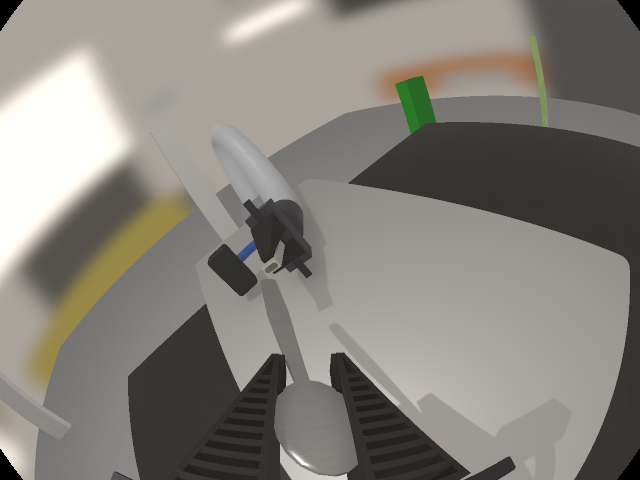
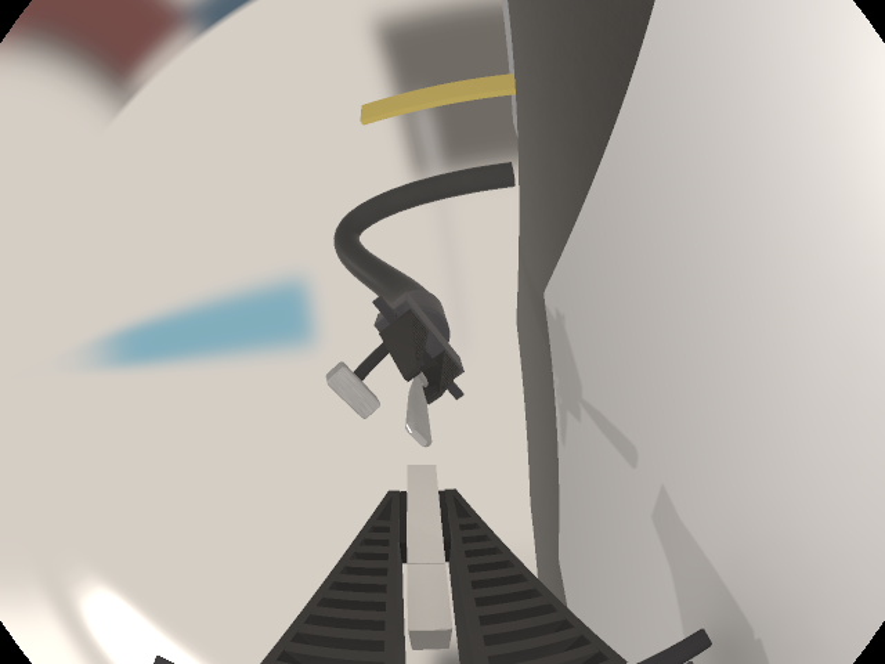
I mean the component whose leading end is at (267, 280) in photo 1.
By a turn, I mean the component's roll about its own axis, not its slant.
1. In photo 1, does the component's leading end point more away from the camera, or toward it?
away
